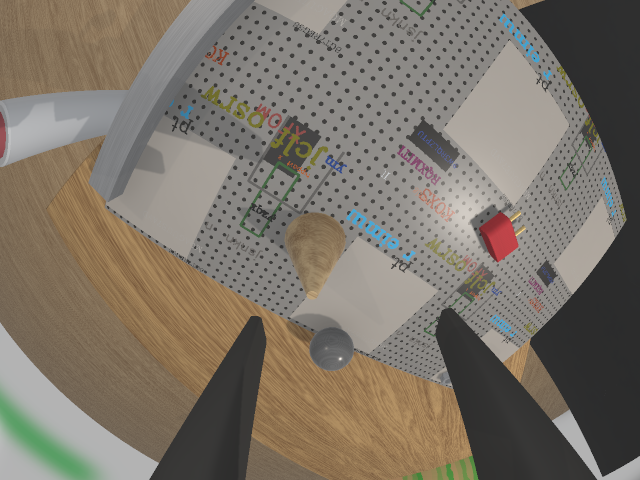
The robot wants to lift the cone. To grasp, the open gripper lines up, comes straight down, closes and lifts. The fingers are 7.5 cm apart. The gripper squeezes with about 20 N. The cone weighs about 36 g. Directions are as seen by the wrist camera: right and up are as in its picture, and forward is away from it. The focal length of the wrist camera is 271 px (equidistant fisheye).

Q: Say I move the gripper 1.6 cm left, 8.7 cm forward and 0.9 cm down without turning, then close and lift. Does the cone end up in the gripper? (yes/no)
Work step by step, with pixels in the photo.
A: Open fingertips: [267, 302] and [368, 300]
Their height above the table: 5.2 cm
Way in: clear.
Between the pads: nothing. They close 0.5 cm to the side of it.
Answer: no
